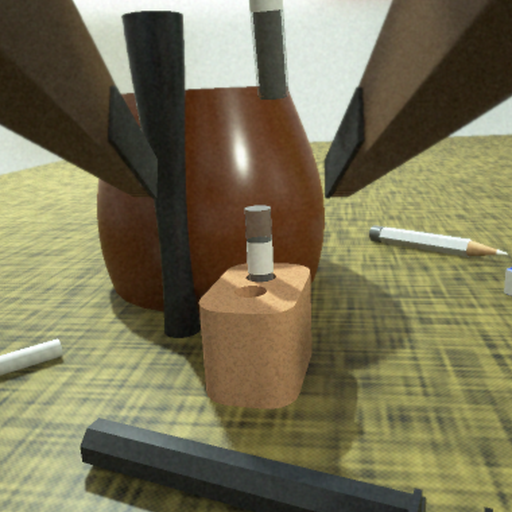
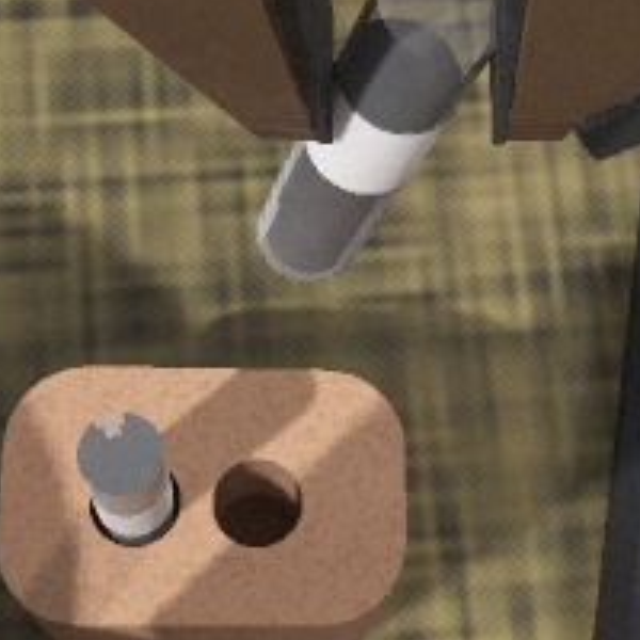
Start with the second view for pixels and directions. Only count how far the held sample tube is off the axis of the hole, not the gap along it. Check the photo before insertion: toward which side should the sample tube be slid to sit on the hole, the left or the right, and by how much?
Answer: The left, 4 mm
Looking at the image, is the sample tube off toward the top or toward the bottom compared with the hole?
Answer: It's off toward the top of the image.
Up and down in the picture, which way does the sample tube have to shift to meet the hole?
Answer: Down
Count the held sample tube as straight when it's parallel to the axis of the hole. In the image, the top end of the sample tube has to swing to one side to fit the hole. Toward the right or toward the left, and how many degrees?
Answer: Toward the left, 10°
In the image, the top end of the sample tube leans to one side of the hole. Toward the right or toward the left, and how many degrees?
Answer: Toward the right, 10°
